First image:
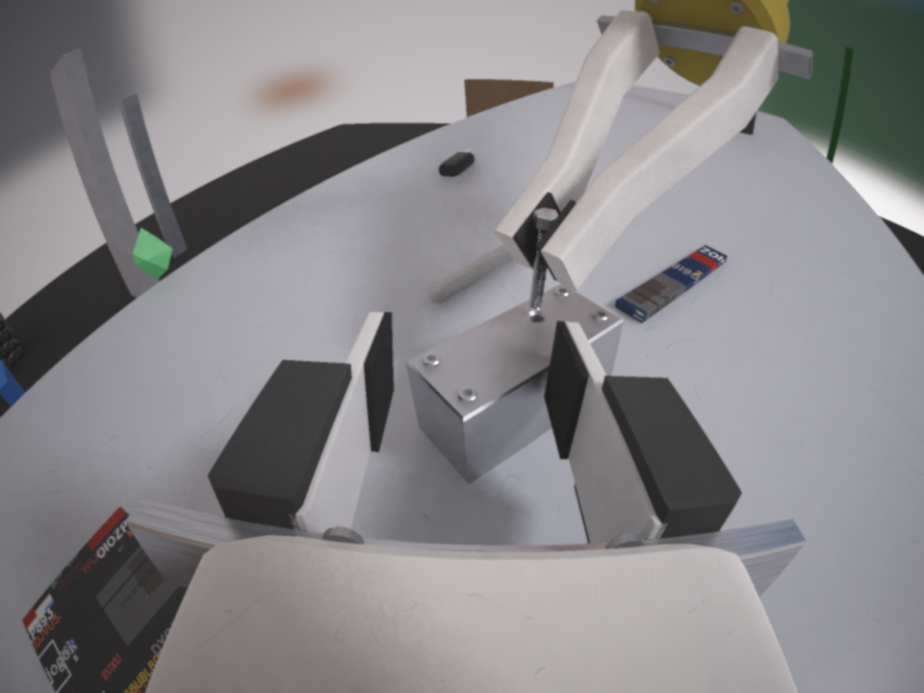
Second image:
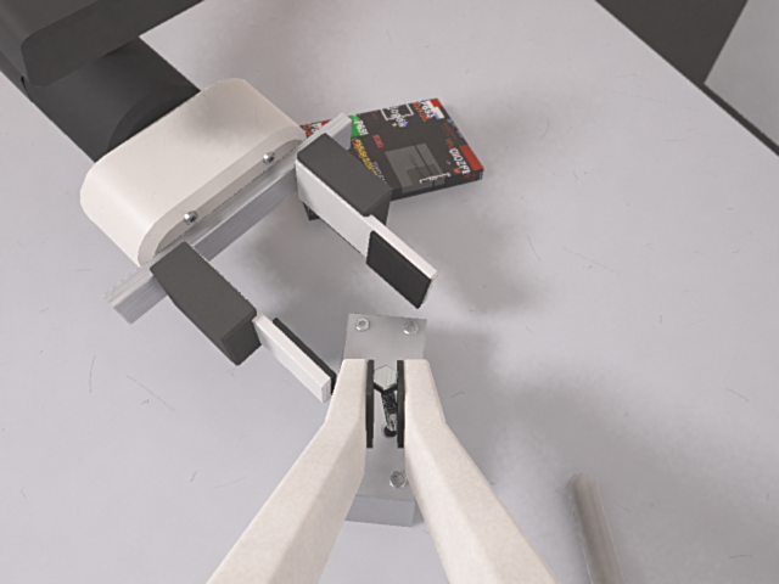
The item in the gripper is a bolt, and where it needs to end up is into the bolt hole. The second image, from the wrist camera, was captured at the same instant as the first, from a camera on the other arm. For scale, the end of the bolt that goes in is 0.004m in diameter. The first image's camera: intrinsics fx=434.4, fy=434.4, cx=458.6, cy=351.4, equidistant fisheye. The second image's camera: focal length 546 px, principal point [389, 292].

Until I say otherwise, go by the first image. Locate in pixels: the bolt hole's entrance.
[536, 316]
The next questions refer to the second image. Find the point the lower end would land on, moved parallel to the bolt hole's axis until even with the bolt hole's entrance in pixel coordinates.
[393, 429]
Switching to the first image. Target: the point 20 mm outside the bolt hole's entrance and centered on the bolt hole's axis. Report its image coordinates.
[539, 260]
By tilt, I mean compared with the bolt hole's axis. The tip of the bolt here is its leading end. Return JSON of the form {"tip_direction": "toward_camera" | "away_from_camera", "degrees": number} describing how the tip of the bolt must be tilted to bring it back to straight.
{"tip_direction": "toward_camera", "degrees": 3}
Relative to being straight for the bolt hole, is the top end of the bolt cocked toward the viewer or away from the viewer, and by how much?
Toward the viewer, 3°
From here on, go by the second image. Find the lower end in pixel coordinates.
[393, 424]
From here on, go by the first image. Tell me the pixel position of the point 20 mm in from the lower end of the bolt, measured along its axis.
[542, 250]
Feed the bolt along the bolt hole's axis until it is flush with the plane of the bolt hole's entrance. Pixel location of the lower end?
[534, 315]
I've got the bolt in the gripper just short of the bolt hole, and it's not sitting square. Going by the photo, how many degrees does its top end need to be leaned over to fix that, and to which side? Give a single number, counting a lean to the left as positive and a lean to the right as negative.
4°
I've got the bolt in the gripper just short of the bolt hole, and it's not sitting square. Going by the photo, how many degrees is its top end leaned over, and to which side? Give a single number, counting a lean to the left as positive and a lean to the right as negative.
-4°
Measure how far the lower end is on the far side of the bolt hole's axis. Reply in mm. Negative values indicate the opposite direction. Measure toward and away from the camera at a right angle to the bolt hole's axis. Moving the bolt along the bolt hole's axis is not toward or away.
0.4
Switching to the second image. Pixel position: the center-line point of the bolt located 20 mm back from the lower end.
[388, 396]
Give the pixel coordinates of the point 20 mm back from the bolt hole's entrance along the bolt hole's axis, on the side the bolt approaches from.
[391, 401]
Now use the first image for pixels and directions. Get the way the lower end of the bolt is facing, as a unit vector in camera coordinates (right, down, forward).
[0.00, 0.71, 0.71]
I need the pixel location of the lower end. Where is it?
[535, 306]
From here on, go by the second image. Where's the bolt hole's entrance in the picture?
[390, 429]
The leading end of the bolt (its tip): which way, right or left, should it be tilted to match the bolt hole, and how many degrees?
Left, 5°
